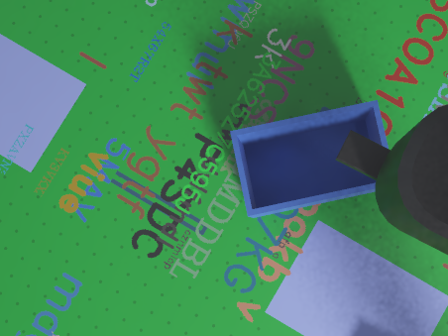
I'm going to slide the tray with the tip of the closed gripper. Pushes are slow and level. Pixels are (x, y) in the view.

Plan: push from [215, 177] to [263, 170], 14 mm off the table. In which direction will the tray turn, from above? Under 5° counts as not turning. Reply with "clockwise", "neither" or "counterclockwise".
neither

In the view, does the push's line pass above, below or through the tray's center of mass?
Through it

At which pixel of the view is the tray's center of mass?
[312, 162]

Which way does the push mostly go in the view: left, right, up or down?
right
